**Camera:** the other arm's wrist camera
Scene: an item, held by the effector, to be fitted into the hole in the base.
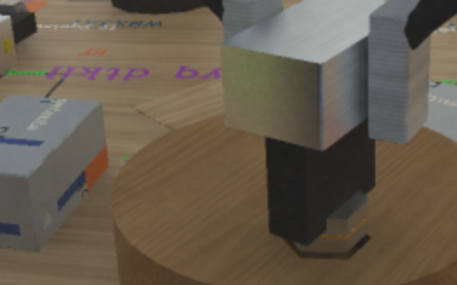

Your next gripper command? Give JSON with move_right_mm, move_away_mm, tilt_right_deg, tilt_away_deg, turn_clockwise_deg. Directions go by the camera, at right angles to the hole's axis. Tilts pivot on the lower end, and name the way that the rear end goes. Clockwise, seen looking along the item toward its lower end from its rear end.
{"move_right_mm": 0.1, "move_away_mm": 0.0, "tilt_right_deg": 0, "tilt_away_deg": 0, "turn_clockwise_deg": 0}
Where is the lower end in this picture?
(324, 232)
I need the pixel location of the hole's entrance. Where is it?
(324, 236)
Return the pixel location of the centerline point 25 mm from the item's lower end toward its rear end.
(323, 142)
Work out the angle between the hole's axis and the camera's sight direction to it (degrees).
58
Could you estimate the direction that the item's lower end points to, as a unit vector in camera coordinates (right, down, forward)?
[0.08, 0.92, 0.38]
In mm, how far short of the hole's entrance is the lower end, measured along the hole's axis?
1 mm
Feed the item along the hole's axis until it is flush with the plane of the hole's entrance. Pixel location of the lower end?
(324, 236)
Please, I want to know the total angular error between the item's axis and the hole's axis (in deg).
0
